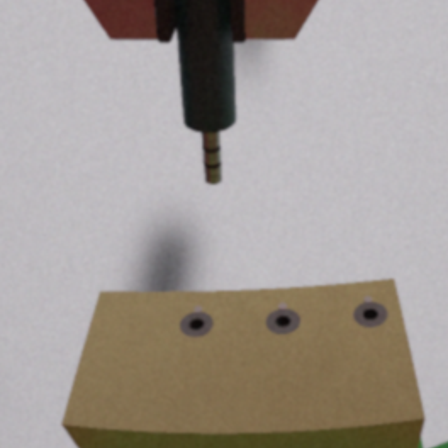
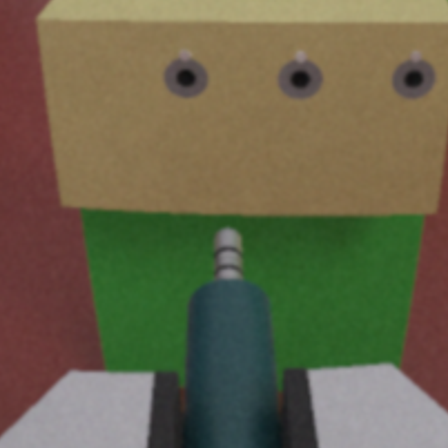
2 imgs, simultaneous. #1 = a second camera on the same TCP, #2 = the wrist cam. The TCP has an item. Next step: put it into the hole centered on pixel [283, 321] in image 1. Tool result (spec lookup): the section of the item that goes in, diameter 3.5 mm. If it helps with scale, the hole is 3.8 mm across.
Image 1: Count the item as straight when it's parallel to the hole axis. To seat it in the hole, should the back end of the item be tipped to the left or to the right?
left

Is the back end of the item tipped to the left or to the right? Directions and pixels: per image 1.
right

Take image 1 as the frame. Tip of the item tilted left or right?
Left

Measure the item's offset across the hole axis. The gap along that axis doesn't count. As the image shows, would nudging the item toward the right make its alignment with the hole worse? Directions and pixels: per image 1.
No
